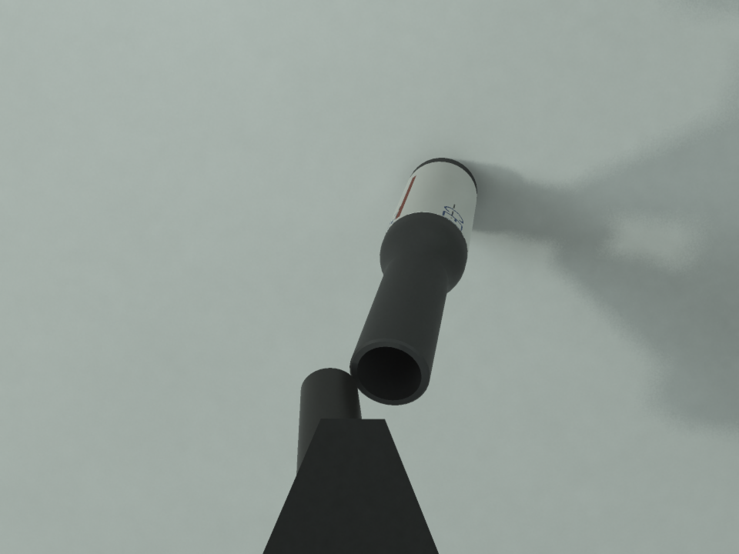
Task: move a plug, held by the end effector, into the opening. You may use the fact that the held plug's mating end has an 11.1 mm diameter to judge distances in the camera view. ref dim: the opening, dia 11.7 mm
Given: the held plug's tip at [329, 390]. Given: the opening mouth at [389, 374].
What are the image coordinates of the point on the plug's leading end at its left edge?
[301, 385]
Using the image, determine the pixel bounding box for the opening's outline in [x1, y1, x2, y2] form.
[357, 346, 421, 400]
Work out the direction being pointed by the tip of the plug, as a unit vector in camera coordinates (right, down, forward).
[-0.08, -0.48, 0.87]
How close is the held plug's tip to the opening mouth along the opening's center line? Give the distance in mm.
2.6 mm
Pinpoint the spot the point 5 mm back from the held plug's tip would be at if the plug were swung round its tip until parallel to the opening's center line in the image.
[322, 408]
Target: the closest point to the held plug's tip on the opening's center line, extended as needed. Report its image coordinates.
[386, 382]
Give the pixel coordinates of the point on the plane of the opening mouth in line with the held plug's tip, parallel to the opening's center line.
[332, 382]
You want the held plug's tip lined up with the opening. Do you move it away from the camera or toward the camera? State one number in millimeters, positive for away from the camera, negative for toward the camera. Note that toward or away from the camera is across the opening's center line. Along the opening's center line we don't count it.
-6.1
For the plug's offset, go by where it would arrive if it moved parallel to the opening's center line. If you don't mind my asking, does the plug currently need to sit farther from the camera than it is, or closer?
closer
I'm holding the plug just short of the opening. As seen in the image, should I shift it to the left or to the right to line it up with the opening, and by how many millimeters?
To the right, 9.1 mm
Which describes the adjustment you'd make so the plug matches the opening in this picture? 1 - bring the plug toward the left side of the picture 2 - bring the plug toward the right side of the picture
2
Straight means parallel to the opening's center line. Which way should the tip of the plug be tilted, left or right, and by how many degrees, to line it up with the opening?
Right, 16 degrees
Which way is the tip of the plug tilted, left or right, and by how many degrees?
Left, 16 degrees
